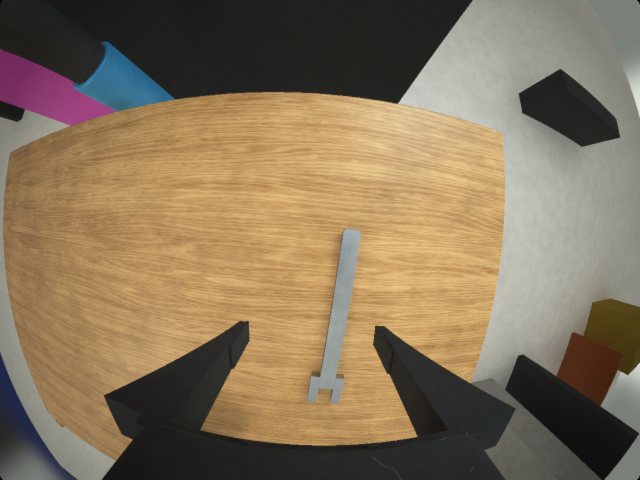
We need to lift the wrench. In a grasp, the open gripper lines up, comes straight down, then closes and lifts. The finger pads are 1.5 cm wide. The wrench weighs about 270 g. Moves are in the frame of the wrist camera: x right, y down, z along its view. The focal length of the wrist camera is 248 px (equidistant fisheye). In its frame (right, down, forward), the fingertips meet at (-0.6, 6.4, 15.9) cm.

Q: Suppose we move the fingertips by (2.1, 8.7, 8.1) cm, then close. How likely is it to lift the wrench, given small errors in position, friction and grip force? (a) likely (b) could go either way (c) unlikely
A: a

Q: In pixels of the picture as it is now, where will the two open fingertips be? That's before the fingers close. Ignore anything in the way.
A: (294, 377) and (372, 377)

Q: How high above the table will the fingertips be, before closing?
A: 0.5 cm

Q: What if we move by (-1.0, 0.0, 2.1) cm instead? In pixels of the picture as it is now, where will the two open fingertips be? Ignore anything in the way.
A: (244, 320) and (355, 325)

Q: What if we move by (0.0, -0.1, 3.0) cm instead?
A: (259, 316) and (366, 320)
